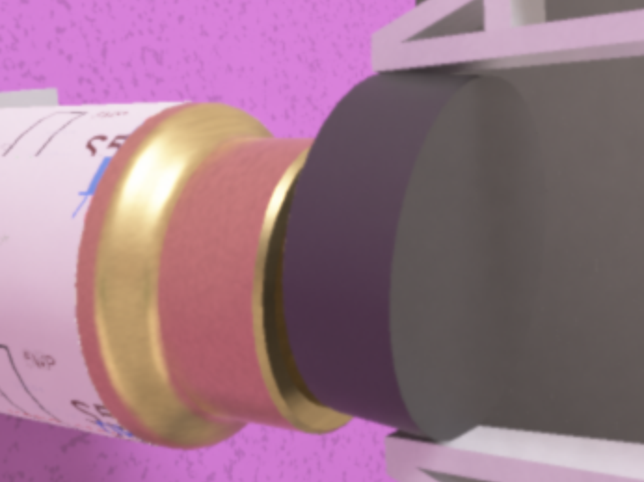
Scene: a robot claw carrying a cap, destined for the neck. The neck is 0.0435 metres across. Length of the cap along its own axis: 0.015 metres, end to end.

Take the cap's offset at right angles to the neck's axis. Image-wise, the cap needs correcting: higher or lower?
Lower
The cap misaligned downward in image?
No
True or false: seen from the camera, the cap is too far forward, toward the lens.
True
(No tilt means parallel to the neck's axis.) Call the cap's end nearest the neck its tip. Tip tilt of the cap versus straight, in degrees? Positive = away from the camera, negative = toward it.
+2°
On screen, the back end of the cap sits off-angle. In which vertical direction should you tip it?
Up
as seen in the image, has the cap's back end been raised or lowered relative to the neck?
it's been lowered.
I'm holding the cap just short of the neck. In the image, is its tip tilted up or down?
Up
